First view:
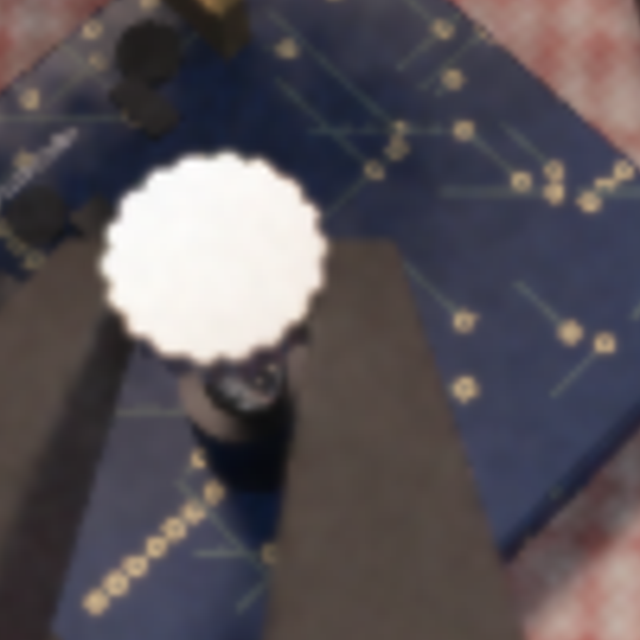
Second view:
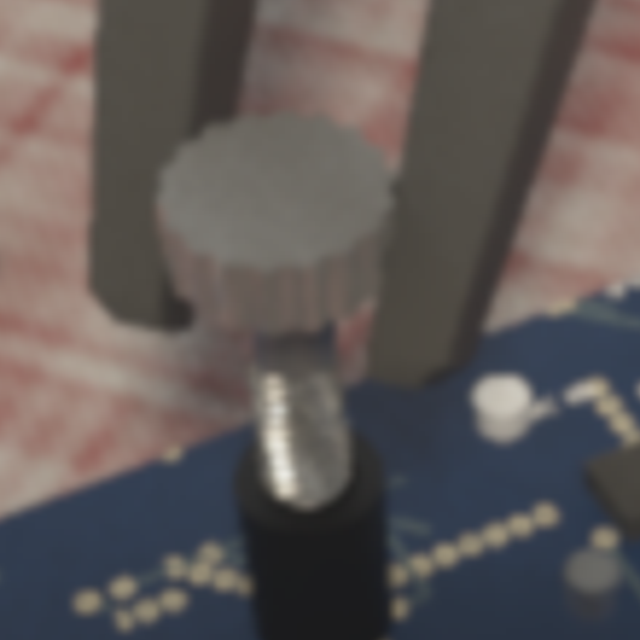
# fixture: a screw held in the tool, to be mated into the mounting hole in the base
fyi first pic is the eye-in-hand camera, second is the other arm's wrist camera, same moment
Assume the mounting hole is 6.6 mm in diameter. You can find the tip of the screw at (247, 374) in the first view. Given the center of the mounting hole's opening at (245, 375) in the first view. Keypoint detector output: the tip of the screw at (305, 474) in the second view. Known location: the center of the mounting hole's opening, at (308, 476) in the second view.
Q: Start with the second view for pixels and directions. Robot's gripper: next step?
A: It's lined up and straight, so guide it straight in.
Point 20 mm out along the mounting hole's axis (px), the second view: (285, 257)
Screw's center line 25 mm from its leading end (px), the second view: (277, 194)
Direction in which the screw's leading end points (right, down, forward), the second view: [0.02, 0.64, 0.77]
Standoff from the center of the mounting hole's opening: 0 mm
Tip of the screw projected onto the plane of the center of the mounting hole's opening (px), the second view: (306, 476)
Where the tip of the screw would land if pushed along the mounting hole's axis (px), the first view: (247, 374)
